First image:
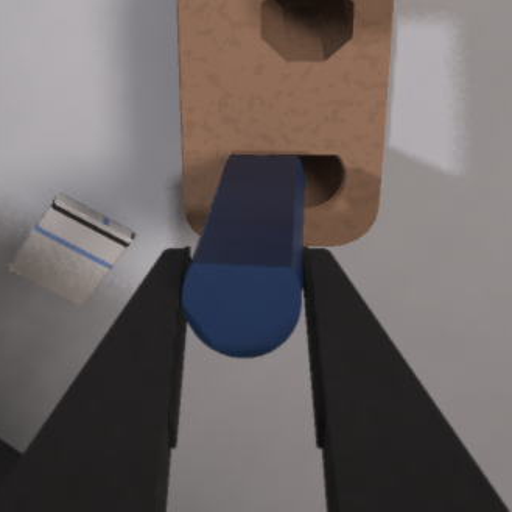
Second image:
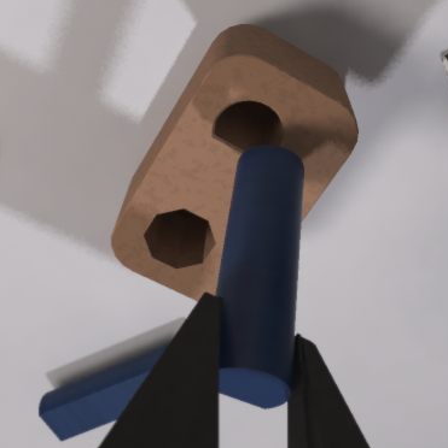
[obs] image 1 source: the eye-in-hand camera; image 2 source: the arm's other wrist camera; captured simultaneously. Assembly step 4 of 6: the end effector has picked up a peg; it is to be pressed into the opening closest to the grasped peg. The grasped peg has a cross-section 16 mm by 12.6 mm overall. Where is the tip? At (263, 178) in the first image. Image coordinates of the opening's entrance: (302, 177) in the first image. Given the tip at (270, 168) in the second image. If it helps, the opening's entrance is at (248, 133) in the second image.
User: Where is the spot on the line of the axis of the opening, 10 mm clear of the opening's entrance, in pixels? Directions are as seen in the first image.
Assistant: (305, 209)
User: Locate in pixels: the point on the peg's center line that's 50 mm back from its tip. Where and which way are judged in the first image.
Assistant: (243, 291)
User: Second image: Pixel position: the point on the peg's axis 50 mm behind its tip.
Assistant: (247, 376)
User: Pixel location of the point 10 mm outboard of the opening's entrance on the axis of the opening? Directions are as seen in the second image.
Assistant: (248, 152)
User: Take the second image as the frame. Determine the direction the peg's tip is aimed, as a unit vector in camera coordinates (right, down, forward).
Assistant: [0.10, -0.65, 0.75]
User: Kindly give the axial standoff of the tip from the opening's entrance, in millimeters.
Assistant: 5 mm
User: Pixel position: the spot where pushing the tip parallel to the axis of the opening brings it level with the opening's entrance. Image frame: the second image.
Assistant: (270, 158)
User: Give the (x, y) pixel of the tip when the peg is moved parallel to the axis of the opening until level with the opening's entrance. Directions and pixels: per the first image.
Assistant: (263, 163)
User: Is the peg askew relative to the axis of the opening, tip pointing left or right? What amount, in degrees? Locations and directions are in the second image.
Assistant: Right, 6°
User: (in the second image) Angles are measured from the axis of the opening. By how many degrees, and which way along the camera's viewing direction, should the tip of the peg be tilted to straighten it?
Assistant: 19° away from the camera
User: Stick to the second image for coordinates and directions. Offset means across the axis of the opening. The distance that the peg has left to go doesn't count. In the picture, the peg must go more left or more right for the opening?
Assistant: More left
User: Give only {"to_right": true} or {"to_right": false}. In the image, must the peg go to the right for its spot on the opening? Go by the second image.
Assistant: {"to_right": false}
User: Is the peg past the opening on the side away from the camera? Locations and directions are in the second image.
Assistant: Yes
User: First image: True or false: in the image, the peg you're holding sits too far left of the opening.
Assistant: True
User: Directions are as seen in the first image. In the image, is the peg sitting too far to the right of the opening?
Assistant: No
